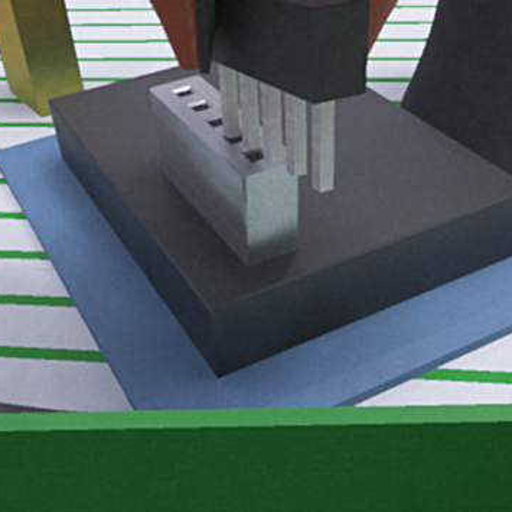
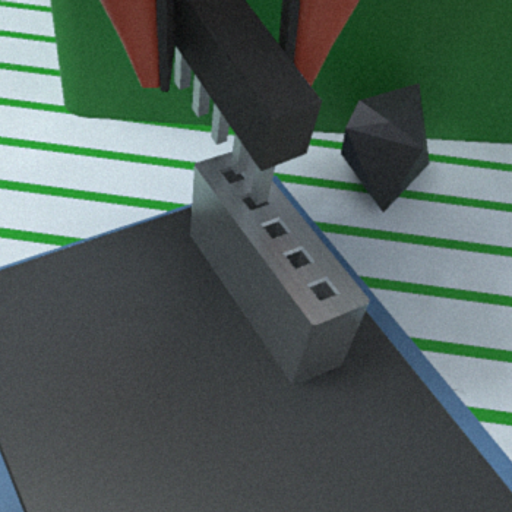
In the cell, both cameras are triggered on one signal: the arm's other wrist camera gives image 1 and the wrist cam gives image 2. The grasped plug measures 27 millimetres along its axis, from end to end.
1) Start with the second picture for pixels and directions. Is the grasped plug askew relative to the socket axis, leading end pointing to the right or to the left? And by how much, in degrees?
left, 1 degree
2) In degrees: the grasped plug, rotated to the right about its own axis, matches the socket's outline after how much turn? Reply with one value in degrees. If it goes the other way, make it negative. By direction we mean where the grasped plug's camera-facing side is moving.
0
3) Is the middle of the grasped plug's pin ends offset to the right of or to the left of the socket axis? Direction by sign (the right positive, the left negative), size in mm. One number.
-13
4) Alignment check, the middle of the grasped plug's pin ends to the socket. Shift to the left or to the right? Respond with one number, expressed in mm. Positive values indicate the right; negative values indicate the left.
+13
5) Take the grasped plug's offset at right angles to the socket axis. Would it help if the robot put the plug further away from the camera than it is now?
No
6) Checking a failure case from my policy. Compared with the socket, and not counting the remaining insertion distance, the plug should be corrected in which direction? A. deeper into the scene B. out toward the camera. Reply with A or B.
B
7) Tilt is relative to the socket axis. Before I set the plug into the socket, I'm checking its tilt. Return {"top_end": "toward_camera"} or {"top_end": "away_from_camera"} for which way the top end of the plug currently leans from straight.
{"top_end": "toward_camera"}
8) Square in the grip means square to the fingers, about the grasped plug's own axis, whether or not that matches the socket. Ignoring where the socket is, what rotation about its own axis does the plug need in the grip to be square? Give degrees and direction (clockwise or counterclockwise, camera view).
30° clockwise
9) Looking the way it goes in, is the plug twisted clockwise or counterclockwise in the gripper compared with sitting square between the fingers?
It's twisted counterclockwise in the gripper.
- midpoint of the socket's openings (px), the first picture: (217,120)
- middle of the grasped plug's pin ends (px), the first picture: (273,159)
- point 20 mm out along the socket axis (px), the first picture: (208,16)
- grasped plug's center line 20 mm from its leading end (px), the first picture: (268,37)
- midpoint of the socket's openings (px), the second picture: (275,228)
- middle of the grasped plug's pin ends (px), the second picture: (219,138)
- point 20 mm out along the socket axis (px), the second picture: (294,139)
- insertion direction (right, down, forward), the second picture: [-0.06, 0.55, 0.83]
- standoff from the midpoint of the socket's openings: 3 mm
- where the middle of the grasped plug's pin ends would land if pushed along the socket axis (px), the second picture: (217,149)
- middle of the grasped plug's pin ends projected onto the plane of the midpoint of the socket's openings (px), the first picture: (273,173)
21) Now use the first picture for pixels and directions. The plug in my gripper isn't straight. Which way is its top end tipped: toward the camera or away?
Away from the camera.
